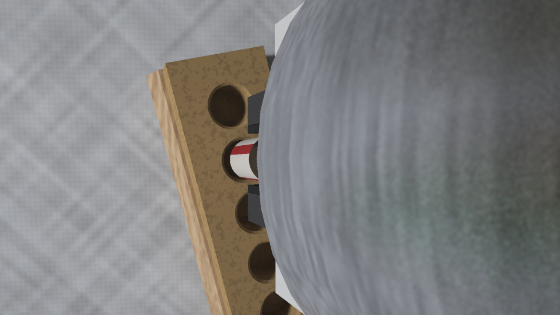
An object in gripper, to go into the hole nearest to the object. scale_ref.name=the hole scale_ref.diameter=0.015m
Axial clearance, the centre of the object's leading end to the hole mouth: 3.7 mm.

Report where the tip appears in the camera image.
(249, 159)
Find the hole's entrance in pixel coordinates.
(244, 159)
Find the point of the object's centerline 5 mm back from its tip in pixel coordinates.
(253, 159)
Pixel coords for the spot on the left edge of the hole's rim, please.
(224, 160)
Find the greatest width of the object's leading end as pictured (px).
40 px
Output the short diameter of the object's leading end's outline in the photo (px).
38 px
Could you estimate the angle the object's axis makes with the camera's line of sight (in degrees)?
16 degrees
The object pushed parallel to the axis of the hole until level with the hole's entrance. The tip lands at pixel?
(246, 158)
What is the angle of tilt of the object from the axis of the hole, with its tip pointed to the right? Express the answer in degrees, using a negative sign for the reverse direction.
-2
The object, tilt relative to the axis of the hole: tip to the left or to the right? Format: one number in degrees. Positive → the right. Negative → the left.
-2
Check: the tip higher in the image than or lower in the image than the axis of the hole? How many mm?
0 mm
